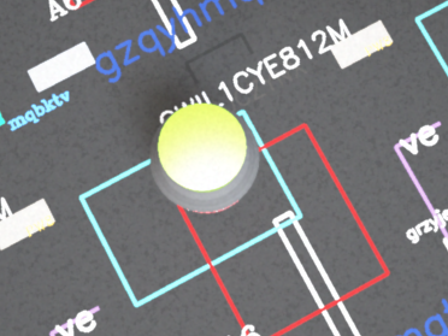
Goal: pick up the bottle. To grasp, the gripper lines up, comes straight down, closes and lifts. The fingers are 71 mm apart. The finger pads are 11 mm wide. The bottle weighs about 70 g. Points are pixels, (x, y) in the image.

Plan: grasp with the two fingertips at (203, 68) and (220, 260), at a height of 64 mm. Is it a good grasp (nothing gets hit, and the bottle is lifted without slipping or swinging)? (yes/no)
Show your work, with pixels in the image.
Way in: clear.
The fingers overlap it by 21 mm from their tips.
Width at the pads: 35 mm
Once gripped, the pads press on it about 30° from head-on.
Weight: about 70 g
Center of mass: (205, 163), 3 mm horizontally from the middle of where it's gripped
The pads can hold that.
Answer: yes
